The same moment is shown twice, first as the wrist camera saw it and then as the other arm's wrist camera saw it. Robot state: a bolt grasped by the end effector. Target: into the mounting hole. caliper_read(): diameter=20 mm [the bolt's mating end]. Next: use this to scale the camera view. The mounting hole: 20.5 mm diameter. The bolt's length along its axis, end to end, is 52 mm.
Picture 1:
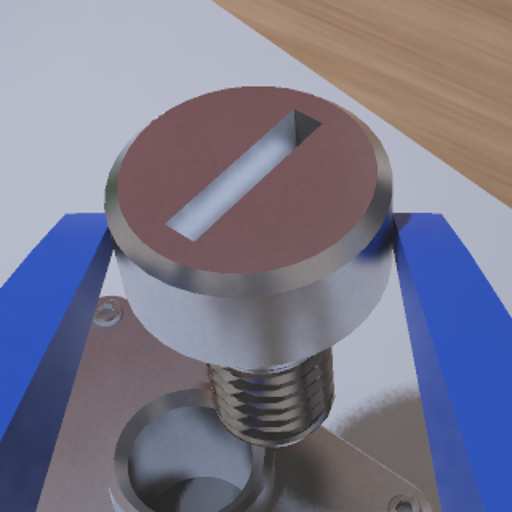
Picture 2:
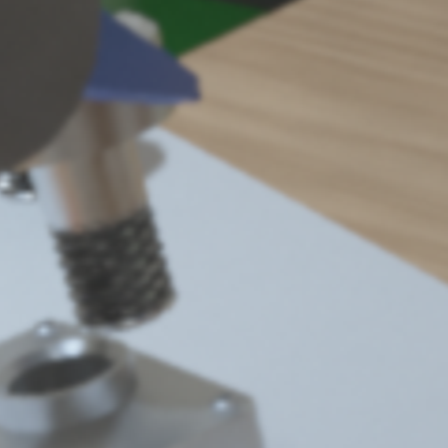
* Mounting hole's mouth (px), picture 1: (189, 453)
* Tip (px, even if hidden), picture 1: (273, 395)
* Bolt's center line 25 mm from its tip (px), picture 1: (262, 299)
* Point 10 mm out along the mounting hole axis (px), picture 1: (184, 418)
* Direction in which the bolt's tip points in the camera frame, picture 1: [0.06, 0.75, 0.66]
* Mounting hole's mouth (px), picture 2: (57, 367)
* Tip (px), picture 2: (127, 312)
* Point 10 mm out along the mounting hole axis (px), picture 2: (44, 317)
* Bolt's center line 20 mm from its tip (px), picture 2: (98, 212)
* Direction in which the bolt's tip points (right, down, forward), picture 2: [0.26, 0.92, 0.29]
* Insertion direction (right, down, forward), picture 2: [0.22, 0.93, 0.30]
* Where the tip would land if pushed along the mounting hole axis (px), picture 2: (136, 349)
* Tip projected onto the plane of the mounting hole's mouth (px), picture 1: (275, 421)

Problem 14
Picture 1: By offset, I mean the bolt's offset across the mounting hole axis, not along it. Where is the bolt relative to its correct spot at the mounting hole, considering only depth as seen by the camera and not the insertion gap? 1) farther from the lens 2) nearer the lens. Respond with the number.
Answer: 1

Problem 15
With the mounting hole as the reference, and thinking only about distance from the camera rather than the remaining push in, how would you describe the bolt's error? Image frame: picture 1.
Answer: Further from the camera than the target

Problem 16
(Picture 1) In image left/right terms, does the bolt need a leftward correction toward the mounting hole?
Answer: Yes

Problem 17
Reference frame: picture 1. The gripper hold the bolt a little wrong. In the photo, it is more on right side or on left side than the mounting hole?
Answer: Right side

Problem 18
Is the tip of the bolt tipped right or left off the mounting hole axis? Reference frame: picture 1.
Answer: Right

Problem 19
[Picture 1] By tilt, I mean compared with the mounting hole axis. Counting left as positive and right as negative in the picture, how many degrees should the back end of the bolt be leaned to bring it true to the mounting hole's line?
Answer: -2°
